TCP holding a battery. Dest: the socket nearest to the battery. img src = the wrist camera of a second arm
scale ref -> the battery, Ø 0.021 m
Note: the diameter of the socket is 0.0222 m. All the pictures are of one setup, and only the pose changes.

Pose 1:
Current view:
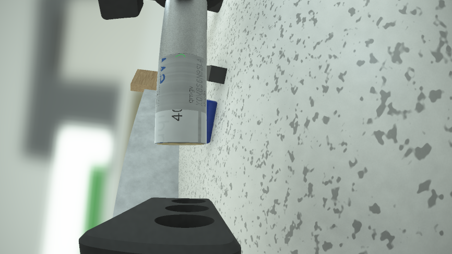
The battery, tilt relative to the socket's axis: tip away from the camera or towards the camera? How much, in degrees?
Away, 6.1°
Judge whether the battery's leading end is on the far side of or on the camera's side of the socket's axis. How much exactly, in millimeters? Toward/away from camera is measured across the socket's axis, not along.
Far side, 6.2 mm
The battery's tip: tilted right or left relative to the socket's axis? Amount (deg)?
Right, 1.2°
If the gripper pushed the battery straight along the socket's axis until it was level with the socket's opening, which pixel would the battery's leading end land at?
[180, 216]

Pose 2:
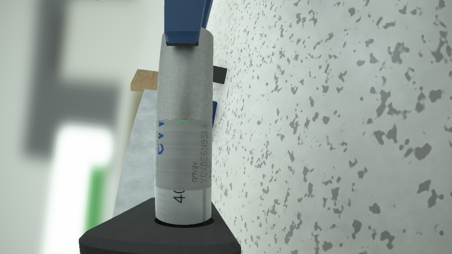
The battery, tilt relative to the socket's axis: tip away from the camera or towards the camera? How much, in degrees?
Away, 7.4°
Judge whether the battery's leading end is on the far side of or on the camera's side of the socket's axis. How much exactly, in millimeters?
Far side, 1.8 mm
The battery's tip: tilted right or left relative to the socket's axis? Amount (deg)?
Right, 0.4°
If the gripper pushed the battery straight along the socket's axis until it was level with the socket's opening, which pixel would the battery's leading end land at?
[183, 219]
